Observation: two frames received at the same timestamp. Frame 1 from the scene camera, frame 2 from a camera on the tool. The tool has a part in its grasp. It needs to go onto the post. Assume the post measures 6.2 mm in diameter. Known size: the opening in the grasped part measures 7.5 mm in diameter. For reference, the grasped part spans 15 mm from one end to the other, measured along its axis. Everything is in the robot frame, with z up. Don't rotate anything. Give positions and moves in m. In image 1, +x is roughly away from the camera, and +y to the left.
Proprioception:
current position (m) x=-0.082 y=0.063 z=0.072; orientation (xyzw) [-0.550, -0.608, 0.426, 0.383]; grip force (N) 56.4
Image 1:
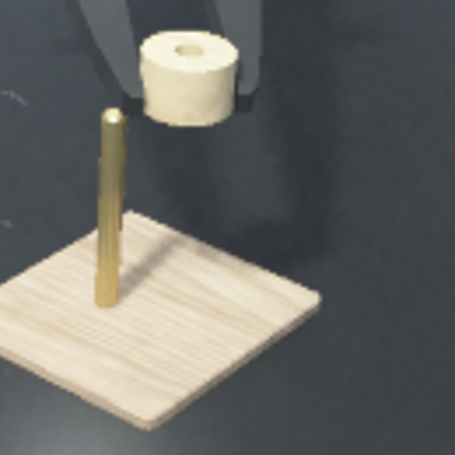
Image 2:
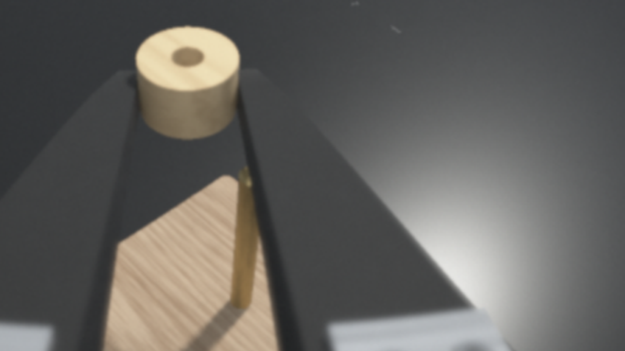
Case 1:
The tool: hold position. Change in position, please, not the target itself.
x=0.000 y=0.000 z=0.000
